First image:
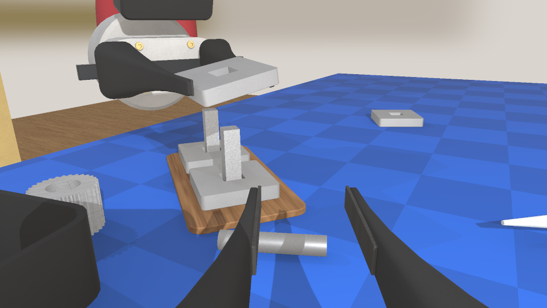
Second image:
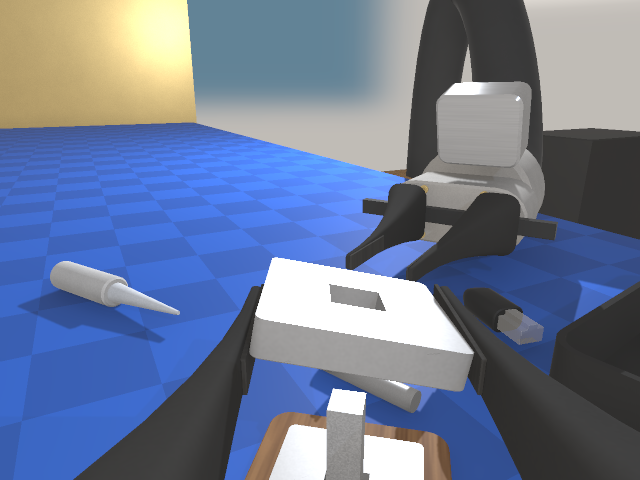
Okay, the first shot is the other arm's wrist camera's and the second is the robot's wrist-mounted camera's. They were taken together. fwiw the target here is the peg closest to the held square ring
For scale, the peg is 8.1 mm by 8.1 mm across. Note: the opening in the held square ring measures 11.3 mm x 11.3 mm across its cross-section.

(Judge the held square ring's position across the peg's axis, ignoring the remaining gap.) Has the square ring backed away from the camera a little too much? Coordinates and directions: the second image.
No
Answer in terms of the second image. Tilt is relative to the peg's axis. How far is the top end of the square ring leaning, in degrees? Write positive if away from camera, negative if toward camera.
+6°
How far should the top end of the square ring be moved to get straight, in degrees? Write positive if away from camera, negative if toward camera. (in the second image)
-6°
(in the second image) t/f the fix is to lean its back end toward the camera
true
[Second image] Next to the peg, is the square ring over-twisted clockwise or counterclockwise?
counterclockwise
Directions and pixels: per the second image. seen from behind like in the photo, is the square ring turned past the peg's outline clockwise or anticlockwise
anticlockwise
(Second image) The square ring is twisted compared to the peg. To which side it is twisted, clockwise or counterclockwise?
Counterclockwise
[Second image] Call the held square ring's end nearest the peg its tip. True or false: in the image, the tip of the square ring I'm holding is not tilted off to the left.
False
